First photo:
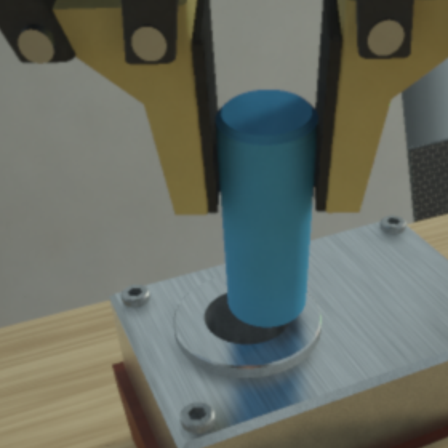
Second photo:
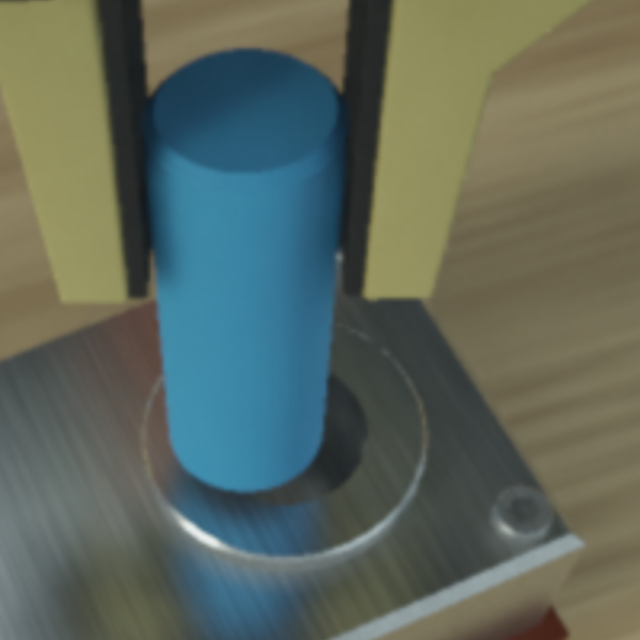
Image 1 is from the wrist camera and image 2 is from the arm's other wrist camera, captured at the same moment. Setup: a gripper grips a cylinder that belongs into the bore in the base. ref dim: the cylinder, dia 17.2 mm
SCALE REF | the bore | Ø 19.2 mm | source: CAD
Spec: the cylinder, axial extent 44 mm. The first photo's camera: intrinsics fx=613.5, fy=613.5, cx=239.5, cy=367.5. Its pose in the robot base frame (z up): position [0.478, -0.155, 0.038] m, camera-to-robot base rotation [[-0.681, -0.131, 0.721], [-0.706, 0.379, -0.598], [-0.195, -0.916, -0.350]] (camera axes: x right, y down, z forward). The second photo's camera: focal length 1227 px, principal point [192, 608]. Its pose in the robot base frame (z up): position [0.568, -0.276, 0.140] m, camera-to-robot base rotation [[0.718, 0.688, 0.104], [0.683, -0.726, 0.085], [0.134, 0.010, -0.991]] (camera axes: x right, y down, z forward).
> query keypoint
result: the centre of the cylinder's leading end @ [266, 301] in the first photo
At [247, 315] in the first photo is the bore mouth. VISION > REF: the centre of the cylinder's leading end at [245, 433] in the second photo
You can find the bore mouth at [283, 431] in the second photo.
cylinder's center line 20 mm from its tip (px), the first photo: [266, 228]
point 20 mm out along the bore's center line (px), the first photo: [245, 237]
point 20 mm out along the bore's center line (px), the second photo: [288, 328]
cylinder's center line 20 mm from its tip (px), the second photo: [245, 310]
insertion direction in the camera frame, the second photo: [0.05, 0.38, 0.92]
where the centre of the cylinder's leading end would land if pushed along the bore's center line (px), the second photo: [245, 444]
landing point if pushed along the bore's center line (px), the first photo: [266, 310]

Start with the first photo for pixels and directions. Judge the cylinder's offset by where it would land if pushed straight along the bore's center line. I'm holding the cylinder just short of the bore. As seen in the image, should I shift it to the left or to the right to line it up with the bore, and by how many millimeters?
To the left, 4.4 mm

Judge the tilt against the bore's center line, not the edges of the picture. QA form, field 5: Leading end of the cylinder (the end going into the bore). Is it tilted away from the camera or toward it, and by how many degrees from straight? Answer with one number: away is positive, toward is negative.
6.1°

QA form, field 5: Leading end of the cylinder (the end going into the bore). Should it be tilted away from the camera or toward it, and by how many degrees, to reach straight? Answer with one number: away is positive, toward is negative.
-6.1°

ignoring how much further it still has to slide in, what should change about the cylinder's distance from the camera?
make it closer
